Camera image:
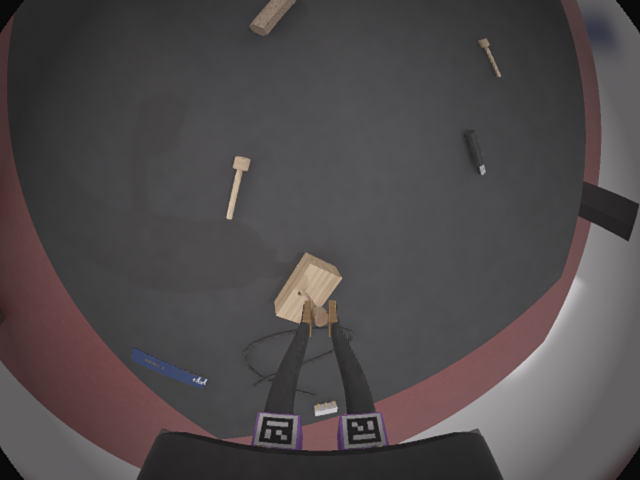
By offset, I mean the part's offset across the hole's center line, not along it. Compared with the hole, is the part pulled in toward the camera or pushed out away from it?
Pulled in
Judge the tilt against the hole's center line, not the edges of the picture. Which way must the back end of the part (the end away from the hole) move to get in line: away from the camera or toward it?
Away from the camera
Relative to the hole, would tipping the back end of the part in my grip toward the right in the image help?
No
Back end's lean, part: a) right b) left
a
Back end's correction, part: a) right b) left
b
